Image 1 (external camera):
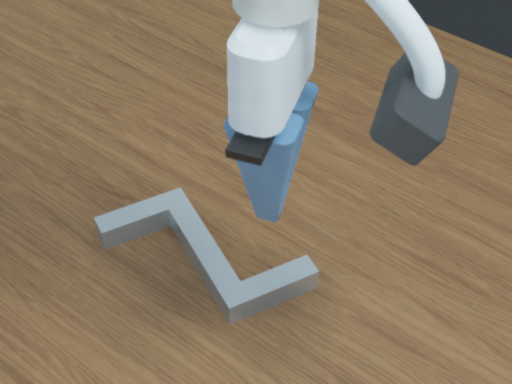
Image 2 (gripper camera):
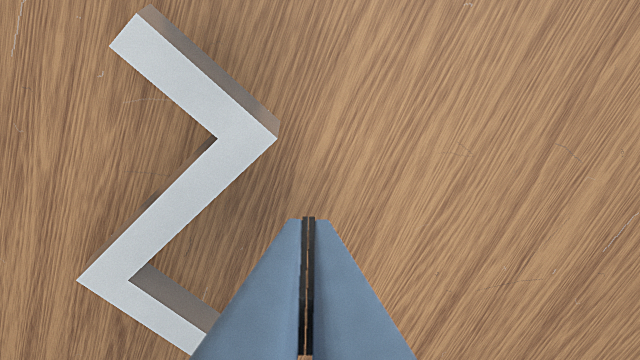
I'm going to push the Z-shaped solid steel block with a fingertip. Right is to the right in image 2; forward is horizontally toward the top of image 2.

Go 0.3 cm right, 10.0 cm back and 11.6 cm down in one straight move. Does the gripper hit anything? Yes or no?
No
